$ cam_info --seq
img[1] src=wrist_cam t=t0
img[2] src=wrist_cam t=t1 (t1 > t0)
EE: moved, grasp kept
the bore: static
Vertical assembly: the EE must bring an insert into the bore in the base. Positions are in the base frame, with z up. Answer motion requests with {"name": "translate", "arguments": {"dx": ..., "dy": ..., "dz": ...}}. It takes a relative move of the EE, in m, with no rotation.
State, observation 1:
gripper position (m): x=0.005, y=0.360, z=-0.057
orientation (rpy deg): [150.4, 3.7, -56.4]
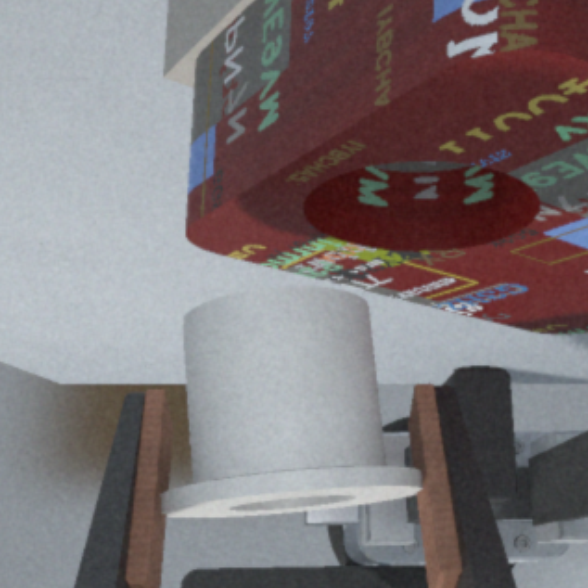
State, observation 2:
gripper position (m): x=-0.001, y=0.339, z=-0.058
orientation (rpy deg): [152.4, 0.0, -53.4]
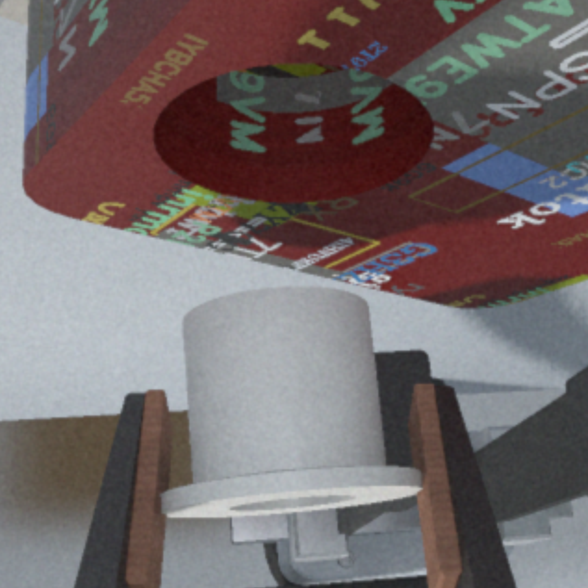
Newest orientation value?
[152.4, 0.0, -53.4]

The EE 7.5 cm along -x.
{"name": "translate", "arguments": {"dx": -0.075, "dy": 0.000, "dz": 0.000}}

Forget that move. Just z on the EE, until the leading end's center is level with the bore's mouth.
{"name": "translate", "arguments": {"dx": 0.000, "dy": 0.000, "dz": -0.011}}

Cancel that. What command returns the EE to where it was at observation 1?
{"name": "translate", "arguments": {"dx": 0.006, "dy": 0.021, "dz": 0.001}}
